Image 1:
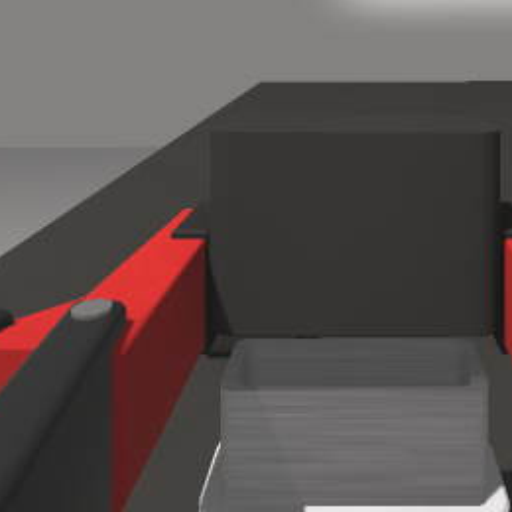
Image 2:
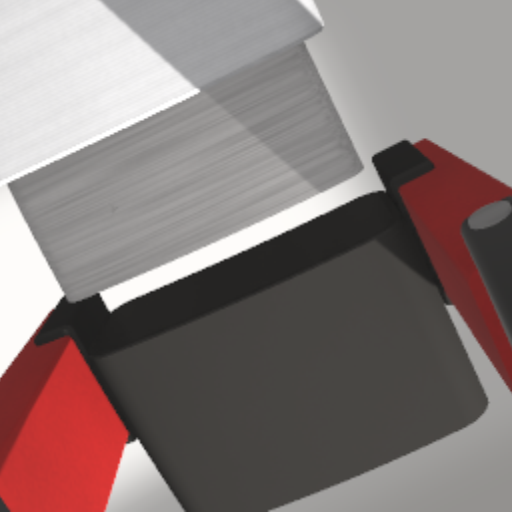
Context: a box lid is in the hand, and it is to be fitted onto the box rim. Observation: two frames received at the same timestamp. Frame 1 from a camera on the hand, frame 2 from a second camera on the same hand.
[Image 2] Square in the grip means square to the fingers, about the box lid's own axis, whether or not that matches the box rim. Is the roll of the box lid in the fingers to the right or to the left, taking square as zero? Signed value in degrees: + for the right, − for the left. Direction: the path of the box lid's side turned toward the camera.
0
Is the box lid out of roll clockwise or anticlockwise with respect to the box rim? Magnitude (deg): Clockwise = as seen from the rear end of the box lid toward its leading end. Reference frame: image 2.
0 deg
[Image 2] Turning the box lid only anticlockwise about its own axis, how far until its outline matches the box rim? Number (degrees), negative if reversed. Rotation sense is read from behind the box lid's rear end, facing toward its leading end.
0
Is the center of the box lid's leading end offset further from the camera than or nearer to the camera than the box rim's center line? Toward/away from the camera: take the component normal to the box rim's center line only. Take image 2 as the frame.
further
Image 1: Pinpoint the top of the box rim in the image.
(354, 362)
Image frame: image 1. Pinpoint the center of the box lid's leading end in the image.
(354, 307)
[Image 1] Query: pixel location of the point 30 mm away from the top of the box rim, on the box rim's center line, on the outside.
(354, 198)
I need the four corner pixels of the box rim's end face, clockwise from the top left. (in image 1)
(237, 338), (471, 338), (491, 391), (217, 390)
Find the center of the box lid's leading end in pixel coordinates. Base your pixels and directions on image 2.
(241, 273)
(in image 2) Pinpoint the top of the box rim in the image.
(214, 226)
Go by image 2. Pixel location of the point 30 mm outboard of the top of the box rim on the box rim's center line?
(301, 389)
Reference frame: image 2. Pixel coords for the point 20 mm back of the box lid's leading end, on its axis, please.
(297, 377)
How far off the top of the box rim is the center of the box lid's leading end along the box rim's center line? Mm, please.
9.0 mm
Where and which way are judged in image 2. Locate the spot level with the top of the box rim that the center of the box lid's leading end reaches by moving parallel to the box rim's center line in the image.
(214, 222)
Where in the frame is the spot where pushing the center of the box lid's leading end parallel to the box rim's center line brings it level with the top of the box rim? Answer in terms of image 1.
(354, 355)
